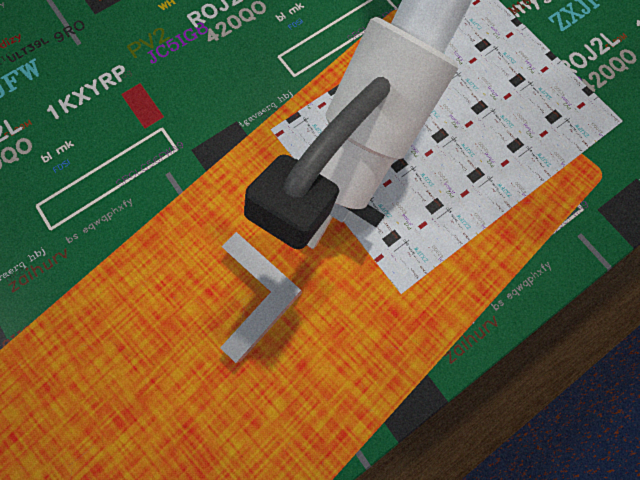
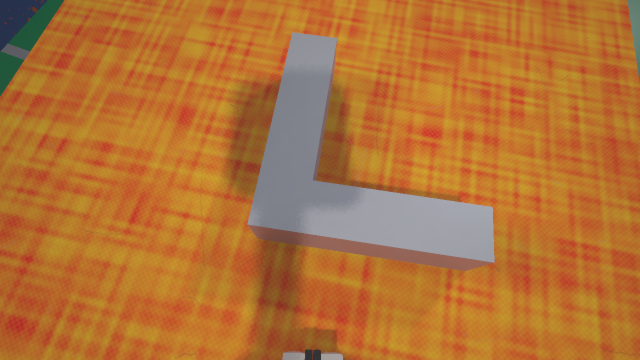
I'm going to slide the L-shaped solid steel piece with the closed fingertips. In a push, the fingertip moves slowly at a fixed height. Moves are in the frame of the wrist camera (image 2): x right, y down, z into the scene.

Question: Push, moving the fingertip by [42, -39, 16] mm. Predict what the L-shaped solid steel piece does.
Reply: It slides, and turns counterclockwise by about 15° (seen from above).

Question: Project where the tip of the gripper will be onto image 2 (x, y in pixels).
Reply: [428, 226]

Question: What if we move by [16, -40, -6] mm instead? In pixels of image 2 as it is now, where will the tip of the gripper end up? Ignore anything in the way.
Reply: [366, 233]
